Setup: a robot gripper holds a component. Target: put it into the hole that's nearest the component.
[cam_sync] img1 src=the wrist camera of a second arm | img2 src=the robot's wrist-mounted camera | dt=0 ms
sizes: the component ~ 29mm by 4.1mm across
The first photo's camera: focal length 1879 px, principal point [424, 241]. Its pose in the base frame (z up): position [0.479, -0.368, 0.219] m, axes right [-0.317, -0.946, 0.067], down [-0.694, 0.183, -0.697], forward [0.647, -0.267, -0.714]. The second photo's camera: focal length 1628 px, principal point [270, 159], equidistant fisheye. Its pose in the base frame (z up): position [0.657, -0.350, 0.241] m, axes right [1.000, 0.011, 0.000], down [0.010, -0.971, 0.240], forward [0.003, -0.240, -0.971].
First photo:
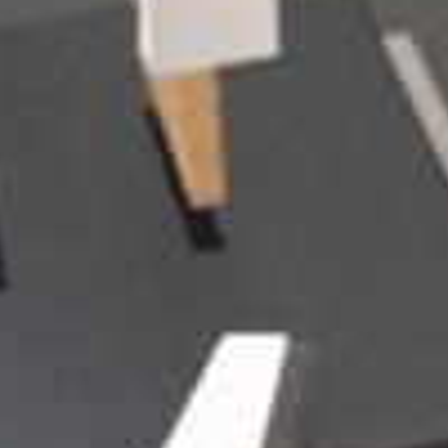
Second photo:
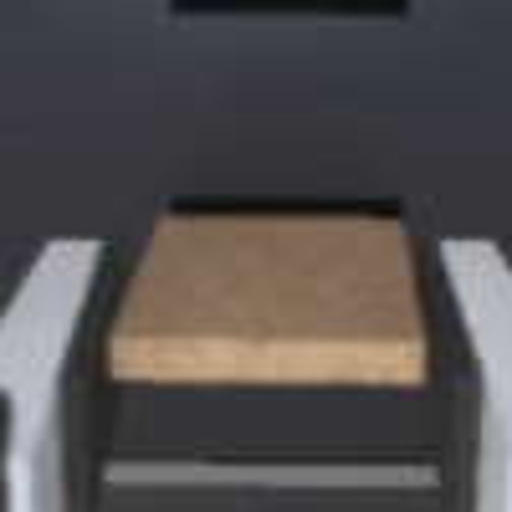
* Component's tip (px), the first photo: [180, 126]
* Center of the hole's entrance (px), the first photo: [183, 174]
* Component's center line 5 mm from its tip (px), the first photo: [178, 99]
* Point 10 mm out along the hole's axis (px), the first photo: [182, 119]
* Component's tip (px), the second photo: [281, 234]
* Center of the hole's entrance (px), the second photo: [287, 215]
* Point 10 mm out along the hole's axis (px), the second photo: [287, 238]
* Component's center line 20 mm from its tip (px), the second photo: [276, 277]
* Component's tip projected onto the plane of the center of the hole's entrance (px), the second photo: [280, 212]
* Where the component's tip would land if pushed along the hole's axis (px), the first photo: [182, 179]
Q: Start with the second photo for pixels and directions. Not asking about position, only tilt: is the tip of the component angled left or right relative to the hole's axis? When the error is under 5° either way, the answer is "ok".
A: ok
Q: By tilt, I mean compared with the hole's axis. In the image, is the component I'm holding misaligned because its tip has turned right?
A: Yes
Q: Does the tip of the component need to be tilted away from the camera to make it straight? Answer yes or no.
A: no
